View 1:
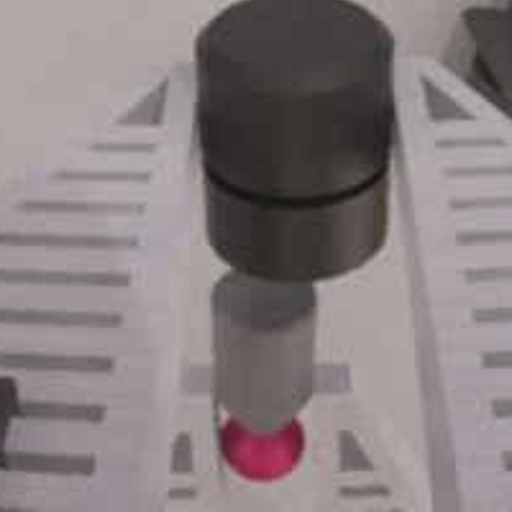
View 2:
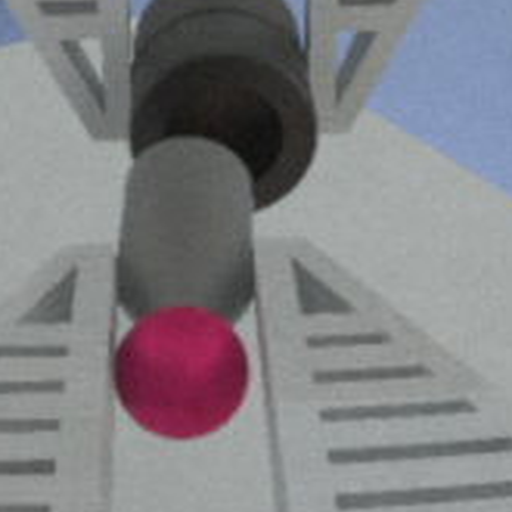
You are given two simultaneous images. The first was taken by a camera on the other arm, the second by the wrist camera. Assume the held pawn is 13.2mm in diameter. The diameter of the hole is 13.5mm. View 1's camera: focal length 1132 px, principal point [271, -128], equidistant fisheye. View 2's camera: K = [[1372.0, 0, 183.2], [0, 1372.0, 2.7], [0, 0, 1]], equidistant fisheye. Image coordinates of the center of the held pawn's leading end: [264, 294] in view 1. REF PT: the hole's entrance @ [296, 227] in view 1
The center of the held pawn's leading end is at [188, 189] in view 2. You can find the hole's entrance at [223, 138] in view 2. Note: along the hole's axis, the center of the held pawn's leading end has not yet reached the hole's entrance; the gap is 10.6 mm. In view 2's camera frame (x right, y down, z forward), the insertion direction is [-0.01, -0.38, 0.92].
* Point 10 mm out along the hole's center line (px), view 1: [297, 291]
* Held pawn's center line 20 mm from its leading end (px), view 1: [263, 399]
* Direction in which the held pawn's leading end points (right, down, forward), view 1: [0.01, -0.92, -0.39]
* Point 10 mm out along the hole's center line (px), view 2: [226, 183]
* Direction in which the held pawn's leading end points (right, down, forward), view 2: [0.02, -0.43, 0.90]
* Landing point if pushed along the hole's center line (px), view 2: [187, 140]
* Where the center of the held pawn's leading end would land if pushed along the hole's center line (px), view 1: [262, 227]
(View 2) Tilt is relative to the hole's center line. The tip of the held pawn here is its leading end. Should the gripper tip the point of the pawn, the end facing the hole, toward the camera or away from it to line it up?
Away from it
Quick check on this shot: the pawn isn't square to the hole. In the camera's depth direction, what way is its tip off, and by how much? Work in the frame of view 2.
Toward the camera, 3°
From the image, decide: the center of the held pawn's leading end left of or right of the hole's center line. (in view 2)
Left
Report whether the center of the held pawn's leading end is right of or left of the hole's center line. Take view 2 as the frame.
Left
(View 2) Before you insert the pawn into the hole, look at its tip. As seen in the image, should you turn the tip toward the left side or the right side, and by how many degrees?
The left side, 2 degrees
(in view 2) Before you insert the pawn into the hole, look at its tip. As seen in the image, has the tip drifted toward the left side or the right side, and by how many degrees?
The right side, 2 degrees
